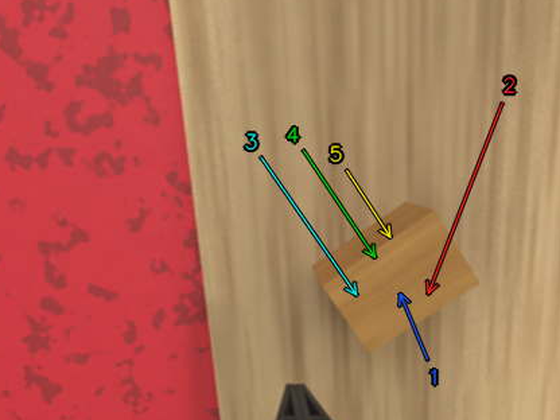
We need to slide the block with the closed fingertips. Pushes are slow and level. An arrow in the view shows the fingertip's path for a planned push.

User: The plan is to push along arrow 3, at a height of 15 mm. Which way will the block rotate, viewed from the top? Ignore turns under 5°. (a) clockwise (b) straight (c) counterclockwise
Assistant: c
